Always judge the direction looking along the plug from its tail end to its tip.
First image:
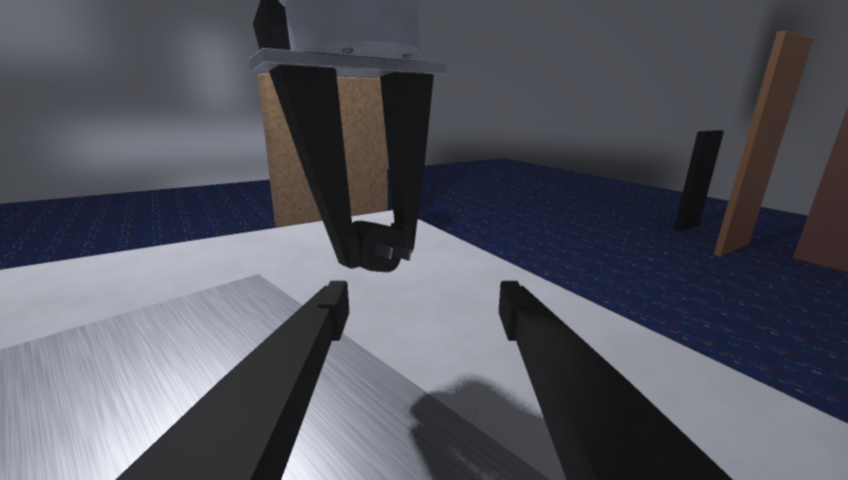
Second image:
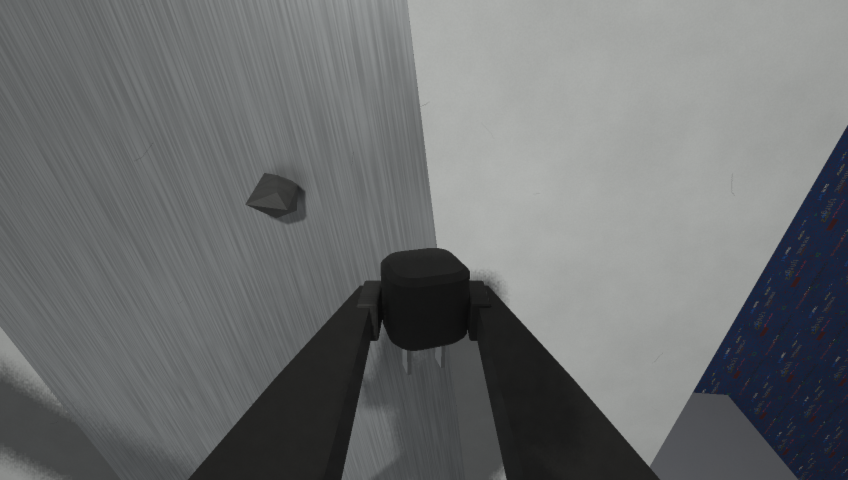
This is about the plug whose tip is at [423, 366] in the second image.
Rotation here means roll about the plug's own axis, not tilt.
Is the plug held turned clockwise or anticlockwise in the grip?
anticlockwise
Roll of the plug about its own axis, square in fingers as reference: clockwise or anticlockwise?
anticlockwise
